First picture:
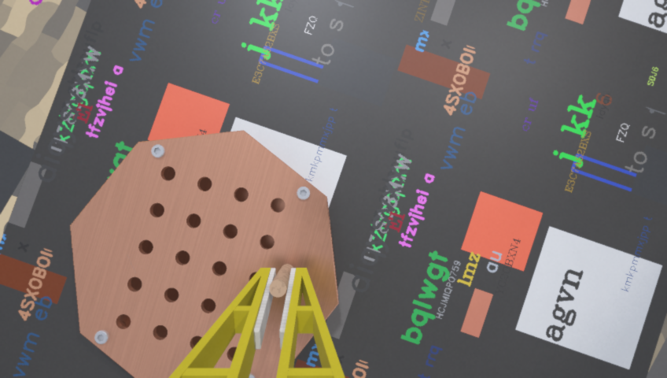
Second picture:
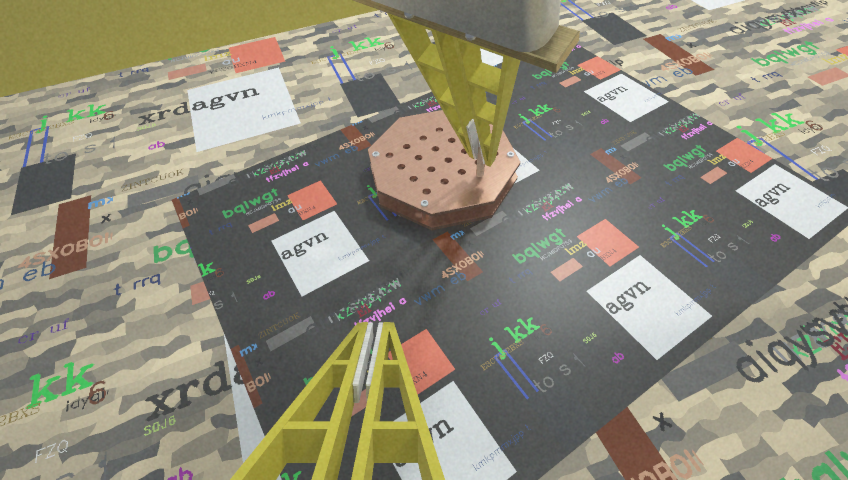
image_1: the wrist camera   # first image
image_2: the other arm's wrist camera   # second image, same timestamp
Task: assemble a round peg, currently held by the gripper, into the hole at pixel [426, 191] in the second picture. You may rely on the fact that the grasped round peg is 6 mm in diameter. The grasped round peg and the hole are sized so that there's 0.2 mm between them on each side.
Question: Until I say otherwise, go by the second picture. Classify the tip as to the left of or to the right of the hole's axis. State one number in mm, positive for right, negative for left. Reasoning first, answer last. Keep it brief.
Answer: Tip at (479, 174), hole at (426, 191)
Gap along the axis ≈ 2.3 mm
Pushed straight in, it lands at (479, 176)
Its miss has a component of 52.5 px right
Scale that way ≈ 1.36 px/mm
Offset = 52.5 / 1.36 = 38.6 mm
Answer: 38.6

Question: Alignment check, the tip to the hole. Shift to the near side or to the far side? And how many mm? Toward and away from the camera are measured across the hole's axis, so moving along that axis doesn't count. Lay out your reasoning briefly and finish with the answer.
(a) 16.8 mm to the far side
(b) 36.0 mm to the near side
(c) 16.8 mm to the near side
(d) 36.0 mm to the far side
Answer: The second picture: tip at (479, 174), hole at (426, 191)
The first picture: tip at (287, 271), hole at (234, 354)
Let g be the gap along the axis, d the offset away from the second picture's camera, and s the offset to the right in the second picture
s ≈ 38.6 mm
In the second picture it looks 11.1 mm out along the axis: 0.69 g + 0.72 d - 0.06 s = 11.1
In the first picture it looks 0.0 mm across the axis (right is positive): -0.92 d + 0.4 s = 0.0
Solving: g = 1.9 mm, d = 16.8 mm
Answer: c

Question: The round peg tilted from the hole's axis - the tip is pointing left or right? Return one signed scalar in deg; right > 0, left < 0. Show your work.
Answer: Tip at (479, 174)
10 mm back along its center line: (480, 164)
If it were straight, that would be at (480, 164)
The difference has a component of 0.0 px right
At about 1.39 px/mm, that's 0.0 / 1.39 = 0.0 mm
Its tail end leans asin(0.0 / 10) = 0° that way
Answer: 0

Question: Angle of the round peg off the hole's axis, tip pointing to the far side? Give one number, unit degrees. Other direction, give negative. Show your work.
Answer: If it were straight, the round peg would be seen about 46° from end-on
It's seen about 45° from end-on
Its tail end leans 46 - 45 = 1° to the near side, so its tip points to the far side
Answer: 1
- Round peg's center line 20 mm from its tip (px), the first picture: (282, 280)
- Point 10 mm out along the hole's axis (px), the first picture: (228, 362)
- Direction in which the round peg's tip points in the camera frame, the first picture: [-0.01, 0.03, 1.00]
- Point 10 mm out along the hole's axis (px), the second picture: (426, 181)
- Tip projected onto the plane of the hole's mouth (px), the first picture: (287, 270)
